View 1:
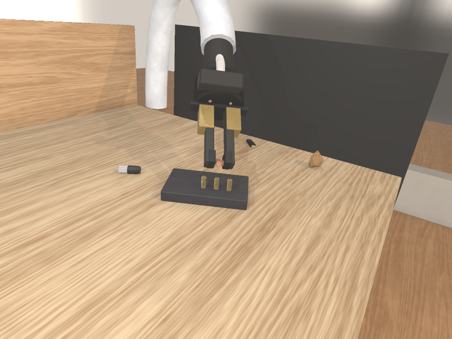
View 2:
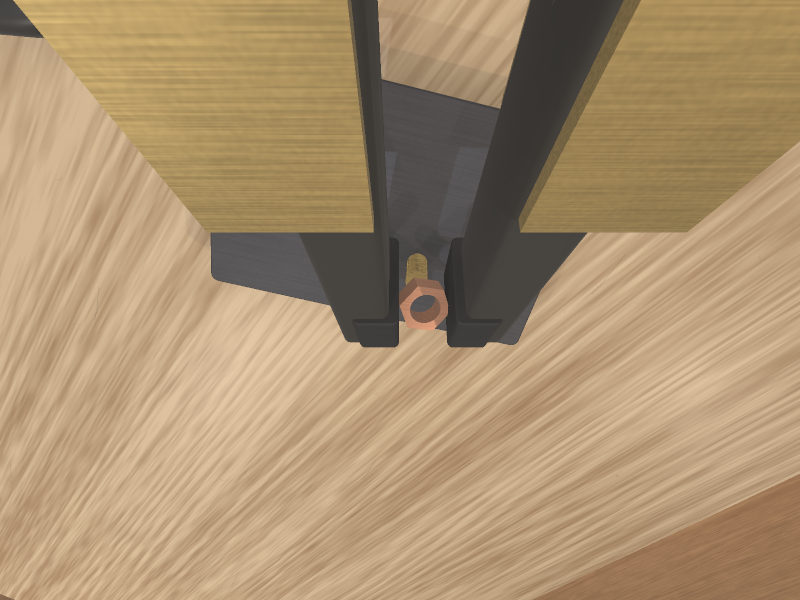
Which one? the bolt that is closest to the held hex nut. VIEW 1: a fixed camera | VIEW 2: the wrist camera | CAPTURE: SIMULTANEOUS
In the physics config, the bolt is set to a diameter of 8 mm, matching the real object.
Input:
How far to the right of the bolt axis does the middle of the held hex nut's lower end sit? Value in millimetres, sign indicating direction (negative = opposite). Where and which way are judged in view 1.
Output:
1.0

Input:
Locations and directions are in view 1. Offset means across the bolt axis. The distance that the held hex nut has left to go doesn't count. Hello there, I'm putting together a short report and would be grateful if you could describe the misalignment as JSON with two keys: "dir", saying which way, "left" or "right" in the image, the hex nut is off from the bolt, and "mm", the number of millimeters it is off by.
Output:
{"dir": "right", "mm": 1.0}

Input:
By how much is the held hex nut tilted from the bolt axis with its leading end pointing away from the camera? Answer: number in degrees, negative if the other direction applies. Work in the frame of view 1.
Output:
-3

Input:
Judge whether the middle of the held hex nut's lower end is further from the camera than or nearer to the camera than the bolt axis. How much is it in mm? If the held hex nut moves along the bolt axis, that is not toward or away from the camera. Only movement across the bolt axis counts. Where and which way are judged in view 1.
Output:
Further, 4.5 mm

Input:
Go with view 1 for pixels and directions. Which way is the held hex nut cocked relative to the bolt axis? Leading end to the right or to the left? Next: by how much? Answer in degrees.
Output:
Left, 11°

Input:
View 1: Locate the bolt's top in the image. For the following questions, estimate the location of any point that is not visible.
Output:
(216, 178)

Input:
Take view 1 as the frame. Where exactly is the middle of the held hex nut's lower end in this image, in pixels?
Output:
(218, 164)

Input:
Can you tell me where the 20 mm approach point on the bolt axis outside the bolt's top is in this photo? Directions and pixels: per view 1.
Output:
(217, 166)

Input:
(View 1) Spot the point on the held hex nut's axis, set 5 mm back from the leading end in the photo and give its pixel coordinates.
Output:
(219, 161)

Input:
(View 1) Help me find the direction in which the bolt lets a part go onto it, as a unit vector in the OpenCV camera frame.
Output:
[-0.08, 0.90, 0.42]

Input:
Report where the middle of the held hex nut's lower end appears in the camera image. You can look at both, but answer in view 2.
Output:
(420, 298)

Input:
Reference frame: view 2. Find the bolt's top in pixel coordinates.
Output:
(416, 281)

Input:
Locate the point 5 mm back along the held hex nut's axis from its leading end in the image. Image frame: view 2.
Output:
(424, 306)

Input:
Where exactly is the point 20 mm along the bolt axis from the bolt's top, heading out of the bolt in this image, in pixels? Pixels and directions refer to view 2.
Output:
(414, 309)

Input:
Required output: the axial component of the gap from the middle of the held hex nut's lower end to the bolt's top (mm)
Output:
21.5 mm

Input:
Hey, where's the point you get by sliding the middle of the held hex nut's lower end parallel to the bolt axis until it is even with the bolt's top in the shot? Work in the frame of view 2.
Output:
(421, 270)

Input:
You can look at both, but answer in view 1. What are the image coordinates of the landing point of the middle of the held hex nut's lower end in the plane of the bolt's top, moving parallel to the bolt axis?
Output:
(217, 177)
